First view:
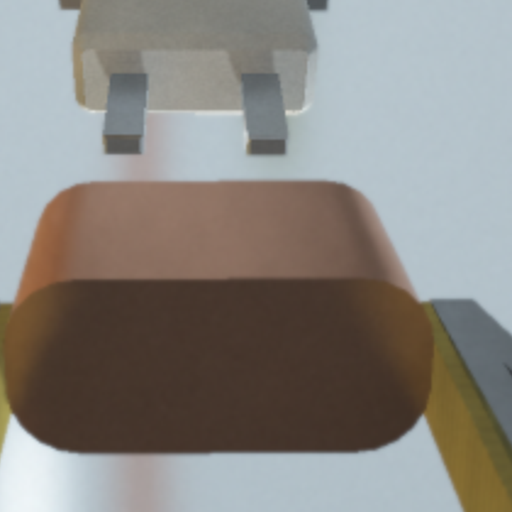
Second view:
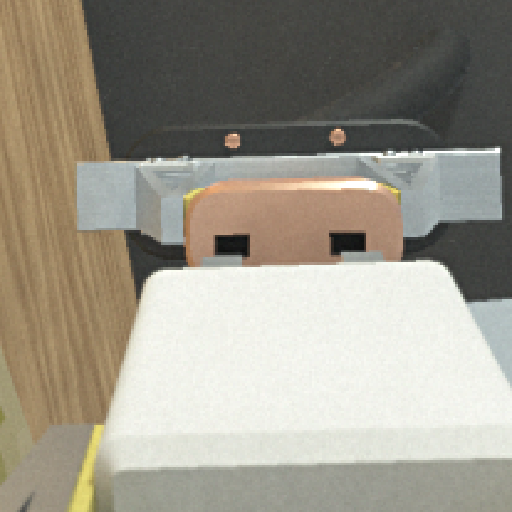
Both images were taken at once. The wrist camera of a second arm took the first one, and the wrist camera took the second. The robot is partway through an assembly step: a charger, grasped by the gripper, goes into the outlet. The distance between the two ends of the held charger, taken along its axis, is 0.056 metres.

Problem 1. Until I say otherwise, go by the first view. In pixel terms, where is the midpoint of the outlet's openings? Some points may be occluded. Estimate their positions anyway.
(201, 235)

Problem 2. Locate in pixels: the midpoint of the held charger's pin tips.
(195, 147)

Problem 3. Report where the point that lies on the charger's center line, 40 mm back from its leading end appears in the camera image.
(193, 9)

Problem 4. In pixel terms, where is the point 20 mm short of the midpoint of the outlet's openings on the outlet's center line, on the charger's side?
(196, 162)

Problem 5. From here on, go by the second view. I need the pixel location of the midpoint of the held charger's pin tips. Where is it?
(291, 264)

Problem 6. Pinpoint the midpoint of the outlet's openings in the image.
(289, 244)

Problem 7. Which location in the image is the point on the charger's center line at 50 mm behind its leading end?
(315, 476)

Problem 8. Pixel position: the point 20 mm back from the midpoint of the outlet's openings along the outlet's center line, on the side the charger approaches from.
(291, 259)

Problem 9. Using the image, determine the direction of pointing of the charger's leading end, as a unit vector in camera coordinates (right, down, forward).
[-0.01, -0.23, 0.97]

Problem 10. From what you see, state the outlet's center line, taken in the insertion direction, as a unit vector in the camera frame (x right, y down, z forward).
[0.02, 0.05, 1.00]

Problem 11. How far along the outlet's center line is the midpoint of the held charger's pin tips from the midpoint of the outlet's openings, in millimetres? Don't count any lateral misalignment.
25 mm

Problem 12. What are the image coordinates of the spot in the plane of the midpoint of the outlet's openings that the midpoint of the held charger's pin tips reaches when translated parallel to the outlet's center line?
(289, 244)

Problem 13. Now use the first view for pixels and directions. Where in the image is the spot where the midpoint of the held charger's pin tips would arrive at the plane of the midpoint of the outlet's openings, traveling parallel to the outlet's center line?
(201, 235)

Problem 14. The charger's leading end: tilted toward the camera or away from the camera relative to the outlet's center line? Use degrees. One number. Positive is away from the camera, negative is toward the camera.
16

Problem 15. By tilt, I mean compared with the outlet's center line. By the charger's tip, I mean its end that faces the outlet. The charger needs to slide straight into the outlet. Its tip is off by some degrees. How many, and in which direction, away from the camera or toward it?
16 degrees, away from the camera.

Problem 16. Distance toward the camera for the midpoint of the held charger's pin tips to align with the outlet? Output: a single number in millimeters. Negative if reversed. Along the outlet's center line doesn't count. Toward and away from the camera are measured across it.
0

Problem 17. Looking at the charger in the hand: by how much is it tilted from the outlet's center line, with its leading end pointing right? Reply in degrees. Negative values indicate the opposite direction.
-2

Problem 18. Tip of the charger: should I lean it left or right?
Right.
